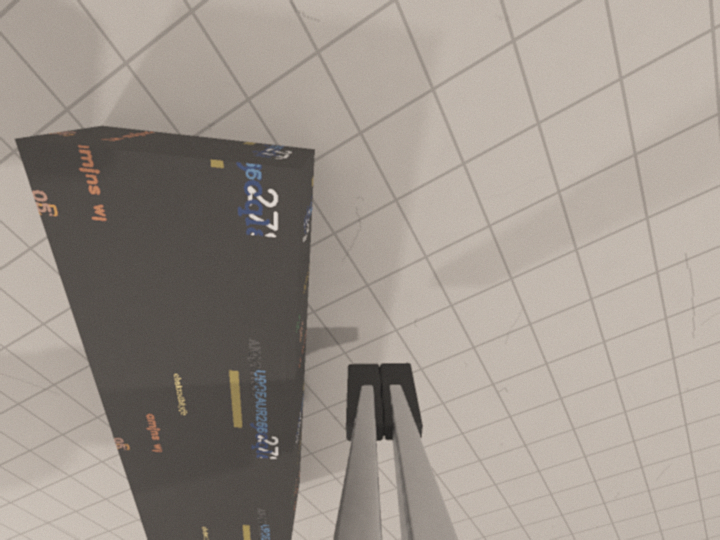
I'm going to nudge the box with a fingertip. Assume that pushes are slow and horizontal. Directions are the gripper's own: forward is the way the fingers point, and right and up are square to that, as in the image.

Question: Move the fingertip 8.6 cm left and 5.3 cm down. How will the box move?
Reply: It slides, and turns clockwise by about 25° (seen from above).

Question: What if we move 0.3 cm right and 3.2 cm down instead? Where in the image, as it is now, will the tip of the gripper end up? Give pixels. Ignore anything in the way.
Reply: [386, 430]

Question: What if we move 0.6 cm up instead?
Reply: [379, 356]
